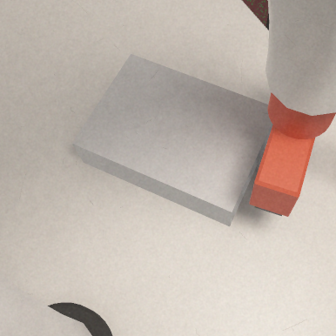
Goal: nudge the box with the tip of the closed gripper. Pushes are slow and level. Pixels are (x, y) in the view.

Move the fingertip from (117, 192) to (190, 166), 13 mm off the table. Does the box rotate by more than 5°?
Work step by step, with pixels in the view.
In the view, it goes mostly right.
The center of mass is at (178, 136).
The push's line passes below the center of mass.
Pushing right, below the center of mass, turns it counterclockwise.
Answer: Yes
